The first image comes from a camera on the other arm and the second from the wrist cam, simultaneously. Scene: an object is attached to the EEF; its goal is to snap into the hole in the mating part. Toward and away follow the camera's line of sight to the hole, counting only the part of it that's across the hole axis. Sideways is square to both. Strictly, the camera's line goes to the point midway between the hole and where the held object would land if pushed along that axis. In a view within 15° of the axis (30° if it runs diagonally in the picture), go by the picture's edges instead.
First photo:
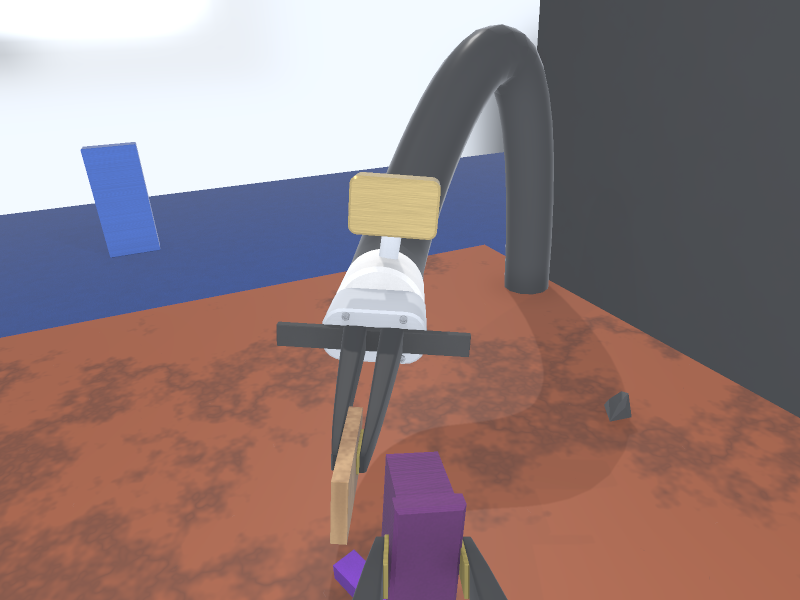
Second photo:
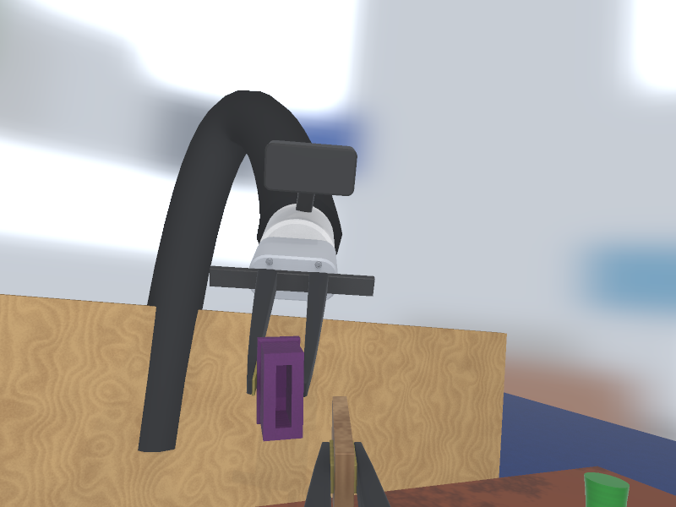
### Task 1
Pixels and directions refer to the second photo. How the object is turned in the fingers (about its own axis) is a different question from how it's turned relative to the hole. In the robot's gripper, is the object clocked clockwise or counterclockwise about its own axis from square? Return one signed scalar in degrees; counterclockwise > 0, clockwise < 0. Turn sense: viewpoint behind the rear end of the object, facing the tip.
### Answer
0.0

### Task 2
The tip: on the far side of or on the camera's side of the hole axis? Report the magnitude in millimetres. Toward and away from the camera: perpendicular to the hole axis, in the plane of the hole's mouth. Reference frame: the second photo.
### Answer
18.4 mm to the far side

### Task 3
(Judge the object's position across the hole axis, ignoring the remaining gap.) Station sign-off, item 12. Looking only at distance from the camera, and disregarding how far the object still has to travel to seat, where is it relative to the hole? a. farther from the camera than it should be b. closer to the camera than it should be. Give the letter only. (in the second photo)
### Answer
a

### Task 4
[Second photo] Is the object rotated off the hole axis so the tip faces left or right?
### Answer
right

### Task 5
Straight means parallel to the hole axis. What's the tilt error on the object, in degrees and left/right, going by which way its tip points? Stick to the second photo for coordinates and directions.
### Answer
10.3° right

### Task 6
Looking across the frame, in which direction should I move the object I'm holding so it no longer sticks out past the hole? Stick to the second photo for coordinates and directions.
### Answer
To the left.

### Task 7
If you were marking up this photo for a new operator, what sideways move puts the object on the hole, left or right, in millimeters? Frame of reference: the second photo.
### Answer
Left, 14.8 mm
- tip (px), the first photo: x=339, y=514
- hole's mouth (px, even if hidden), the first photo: x=408, y=501
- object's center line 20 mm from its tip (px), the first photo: x=346, y=476
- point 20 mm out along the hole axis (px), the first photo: x=398, y=462
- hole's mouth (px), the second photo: x=283, y=396
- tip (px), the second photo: x=339, y=427
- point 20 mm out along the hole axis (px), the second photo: x=289, y=414
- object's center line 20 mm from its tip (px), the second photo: x=340, y=450
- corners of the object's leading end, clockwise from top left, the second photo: x=332, y=396, x=346, y=396, x=345, y=458, x=331, y=458
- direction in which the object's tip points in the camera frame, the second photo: [-0.03, -0.02, 1.00]
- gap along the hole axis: 8.8 mm
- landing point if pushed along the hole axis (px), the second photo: x=334, y=418
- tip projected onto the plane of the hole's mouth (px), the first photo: x=340, y=533

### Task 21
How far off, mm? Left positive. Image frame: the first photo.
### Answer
22.7 mm

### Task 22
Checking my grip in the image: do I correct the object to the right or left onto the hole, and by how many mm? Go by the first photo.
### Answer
Right, 22.7 mm
